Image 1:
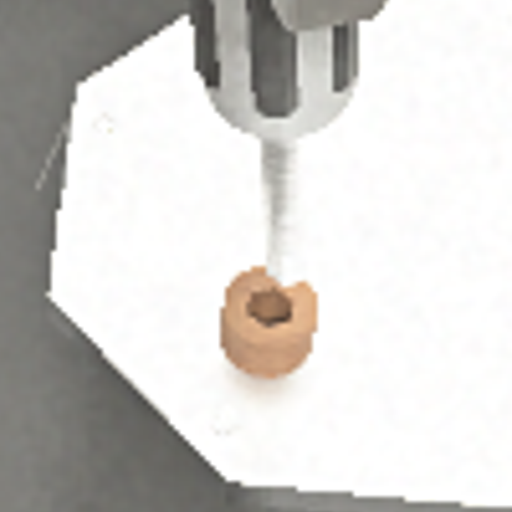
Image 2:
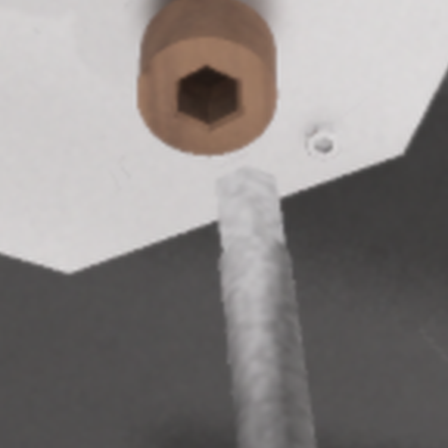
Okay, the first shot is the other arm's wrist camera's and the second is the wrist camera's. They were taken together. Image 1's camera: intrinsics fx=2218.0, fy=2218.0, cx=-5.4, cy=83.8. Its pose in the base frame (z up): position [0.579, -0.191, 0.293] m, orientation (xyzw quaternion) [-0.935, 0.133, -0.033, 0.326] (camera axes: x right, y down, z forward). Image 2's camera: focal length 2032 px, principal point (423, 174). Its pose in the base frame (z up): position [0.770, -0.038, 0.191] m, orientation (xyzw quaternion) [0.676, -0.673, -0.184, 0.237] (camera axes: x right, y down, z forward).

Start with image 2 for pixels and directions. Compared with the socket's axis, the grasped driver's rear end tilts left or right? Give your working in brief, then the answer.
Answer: Tip at (246, 187)
30 mm back along its center line: (274, 428)
If it were straight, that would be at (245, 395)
The difference has a component of 30.4 px right
At about 12.03 px/mm, that's 30.4 / 12.03 = 2.5 mm
Its rear end leans asin(2.5 / 30) = 5° that way, so its tip points left
Answer: Right

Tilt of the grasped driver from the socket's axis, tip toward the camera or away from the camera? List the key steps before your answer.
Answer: Tip at (246, 187)
30 mm back along its center line: (274, 428)
If it were straight, that would be at (245, 395)
The difference has a component of 35.3 px away from the camera
At about 9.08 px/mm, that's 35.3 / 9.08 = 3.9 mm
Its rear end leans asin(3.9 / 30) = 7° that way, so its tip points toward the camera
Answer: Toward
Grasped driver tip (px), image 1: (288, 267)
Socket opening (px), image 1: (270, 305)
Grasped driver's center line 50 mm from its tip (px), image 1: (280, 79)
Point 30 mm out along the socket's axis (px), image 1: (286, 185)
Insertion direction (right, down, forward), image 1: [0.02, 0.62, 0.79]
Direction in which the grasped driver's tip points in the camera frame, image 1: [0.13, 0.52, 0.84]
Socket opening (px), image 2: (207, 98)
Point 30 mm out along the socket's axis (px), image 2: (201, 279)
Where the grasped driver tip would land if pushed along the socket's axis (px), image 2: (246, 98)
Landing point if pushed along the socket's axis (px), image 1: (279, 327)
